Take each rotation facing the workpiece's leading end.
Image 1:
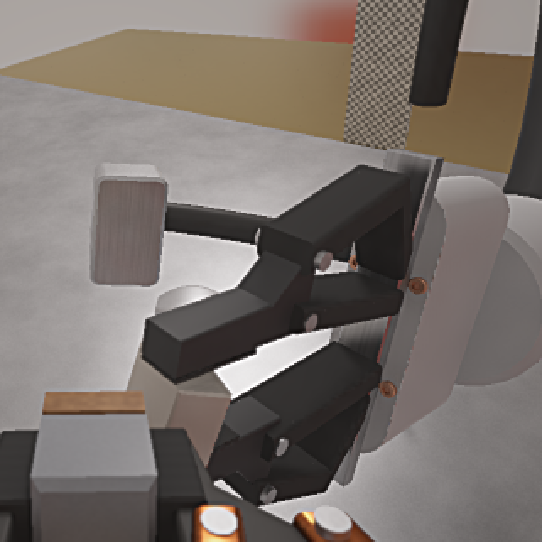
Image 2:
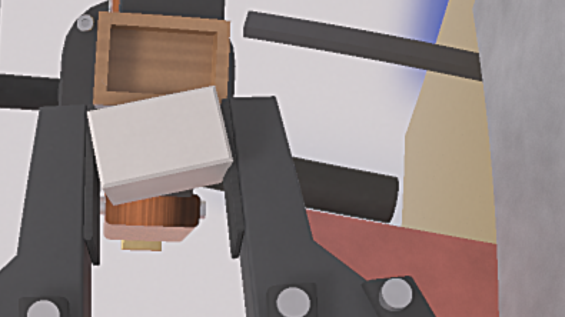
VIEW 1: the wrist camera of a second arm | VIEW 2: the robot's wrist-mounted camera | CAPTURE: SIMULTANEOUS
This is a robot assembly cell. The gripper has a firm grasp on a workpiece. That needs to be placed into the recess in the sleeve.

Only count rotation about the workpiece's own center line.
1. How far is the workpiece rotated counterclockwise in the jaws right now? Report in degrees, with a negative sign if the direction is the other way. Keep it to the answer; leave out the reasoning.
-9
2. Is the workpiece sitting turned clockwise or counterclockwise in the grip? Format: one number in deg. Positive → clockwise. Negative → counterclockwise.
9
